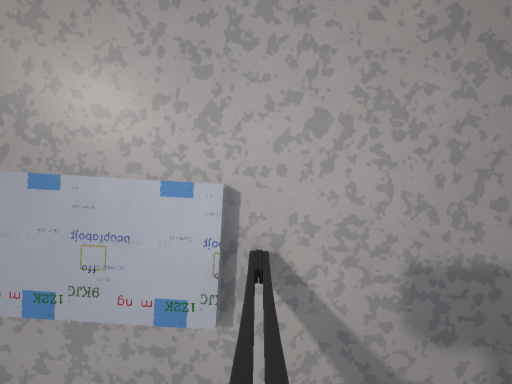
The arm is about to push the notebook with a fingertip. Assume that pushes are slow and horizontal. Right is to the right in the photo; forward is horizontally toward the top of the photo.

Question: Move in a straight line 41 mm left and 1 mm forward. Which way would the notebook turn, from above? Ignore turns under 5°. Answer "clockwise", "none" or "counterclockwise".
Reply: none

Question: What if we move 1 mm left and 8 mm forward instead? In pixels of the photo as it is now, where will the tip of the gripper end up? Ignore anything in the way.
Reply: (257, 244)
